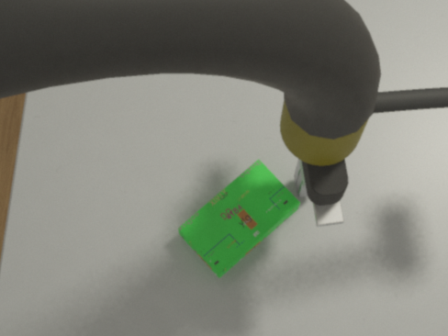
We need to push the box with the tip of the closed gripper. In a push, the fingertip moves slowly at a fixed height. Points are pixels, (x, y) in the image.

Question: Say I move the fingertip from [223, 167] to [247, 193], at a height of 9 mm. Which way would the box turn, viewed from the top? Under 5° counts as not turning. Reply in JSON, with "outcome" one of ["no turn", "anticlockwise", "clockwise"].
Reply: {"outcome": "clockwise"}
